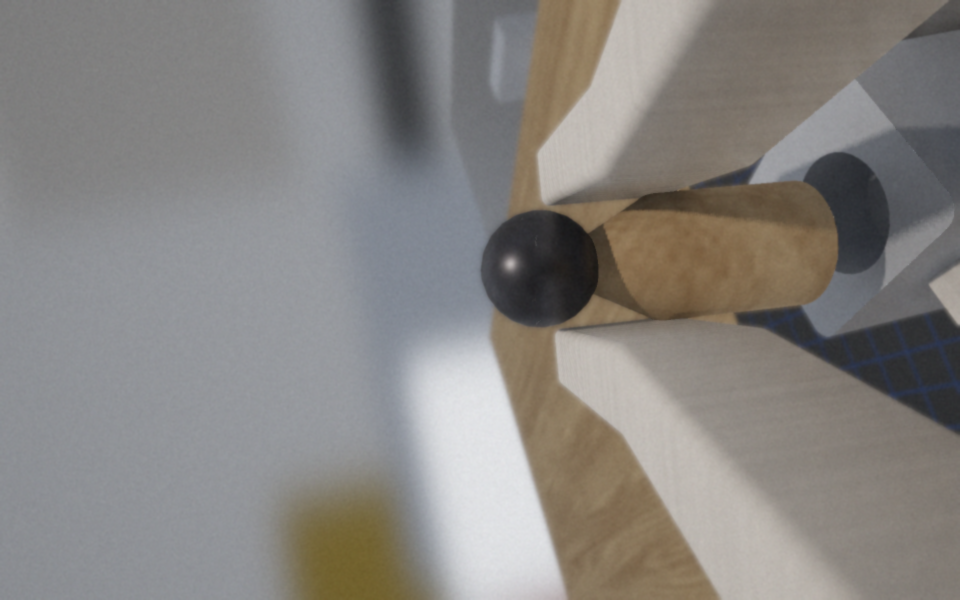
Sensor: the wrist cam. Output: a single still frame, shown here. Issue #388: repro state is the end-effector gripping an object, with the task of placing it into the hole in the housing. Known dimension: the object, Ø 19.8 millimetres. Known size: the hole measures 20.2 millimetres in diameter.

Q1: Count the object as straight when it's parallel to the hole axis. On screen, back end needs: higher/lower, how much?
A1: Lower, 7°
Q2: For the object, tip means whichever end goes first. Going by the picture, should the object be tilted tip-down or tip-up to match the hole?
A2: tip-up
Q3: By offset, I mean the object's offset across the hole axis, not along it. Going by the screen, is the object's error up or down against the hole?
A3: The error is down on the screen.
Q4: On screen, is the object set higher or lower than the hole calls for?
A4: lower
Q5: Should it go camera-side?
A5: No.
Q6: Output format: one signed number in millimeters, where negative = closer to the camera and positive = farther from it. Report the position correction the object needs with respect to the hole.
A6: 1.3
